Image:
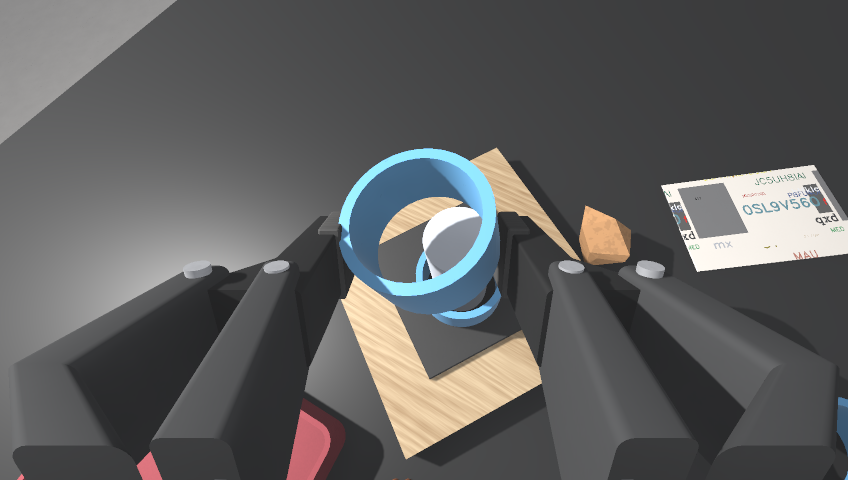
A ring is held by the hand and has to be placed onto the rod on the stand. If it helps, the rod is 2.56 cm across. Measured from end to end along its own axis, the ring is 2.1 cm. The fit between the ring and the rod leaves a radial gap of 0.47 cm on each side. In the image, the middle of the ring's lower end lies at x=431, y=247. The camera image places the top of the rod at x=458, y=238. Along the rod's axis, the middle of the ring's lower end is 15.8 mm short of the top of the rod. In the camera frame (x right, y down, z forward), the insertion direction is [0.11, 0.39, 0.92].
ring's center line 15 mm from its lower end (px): x=419, y=226
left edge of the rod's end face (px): x=422, y=243
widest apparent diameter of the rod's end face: 73 px
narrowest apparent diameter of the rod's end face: 66 px
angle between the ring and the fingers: 48 degrees
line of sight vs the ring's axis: 26 degrees
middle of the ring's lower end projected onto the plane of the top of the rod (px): x=435, y=263
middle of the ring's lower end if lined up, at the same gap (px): x=457, y=219

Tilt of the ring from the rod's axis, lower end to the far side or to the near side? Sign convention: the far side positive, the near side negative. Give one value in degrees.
-1

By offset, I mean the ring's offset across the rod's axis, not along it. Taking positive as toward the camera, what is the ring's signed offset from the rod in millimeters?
+8.3 mm

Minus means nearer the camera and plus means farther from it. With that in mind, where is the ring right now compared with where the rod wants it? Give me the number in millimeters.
-8.3 mm

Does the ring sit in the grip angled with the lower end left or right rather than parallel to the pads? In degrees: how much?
14 degrees right

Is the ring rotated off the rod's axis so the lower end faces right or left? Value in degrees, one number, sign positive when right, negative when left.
8

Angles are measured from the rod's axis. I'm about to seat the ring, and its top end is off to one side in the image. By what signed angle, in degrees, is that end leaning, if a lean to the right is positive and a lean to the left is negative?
-8°
